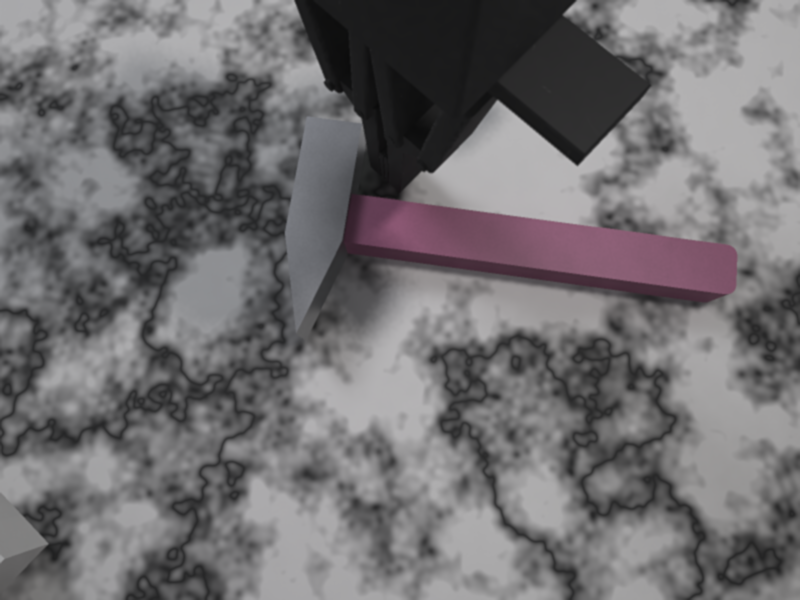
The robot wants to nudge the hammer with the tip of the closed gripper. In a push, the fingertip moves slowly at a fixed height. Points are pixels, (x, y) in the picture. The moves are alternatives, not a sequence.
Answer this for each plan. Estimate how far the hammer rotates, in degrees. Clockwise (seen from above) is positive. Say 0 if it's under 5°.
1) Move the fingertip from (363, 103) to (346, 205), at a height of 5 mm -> 0
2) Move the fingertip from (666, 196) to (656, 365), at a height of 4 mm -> 24
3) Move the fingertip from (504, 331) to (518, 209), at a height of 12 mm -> -26
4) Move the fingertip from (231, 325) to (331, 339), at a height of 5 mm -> -21
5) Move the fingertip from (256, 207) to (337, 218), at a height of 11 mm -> 0
